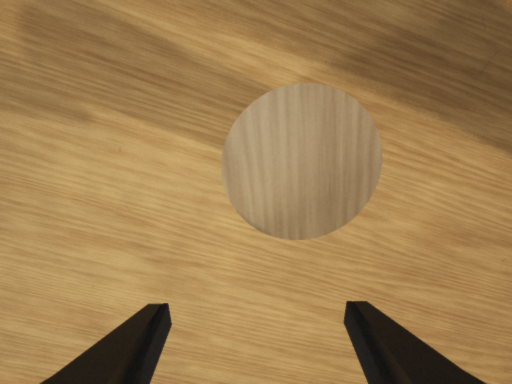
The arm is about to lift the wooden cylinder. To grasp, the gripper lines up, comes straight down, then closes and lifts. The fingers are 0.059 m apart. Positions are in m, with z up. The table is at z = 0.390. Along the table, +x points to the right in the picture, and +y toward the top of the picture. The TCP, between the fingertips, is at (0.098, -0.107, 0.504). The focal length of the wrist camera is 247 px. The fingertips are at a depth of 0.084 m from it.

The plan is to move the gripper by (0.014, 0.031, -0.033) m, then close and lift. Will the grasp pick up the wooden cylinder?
Yes

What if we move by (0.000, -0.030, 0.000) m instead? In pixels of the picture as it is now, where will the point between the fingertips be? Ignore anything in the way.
(257, 373)

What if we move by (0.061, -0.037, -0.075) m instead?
(347, 266)

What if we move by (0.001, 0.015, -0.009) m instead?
(259, 258)

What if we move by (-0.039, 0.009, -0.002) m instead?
(141, 287)

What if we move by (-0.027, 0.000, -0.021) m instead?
(193, 272)

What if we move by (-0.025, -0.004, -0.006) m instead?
(189, 307)
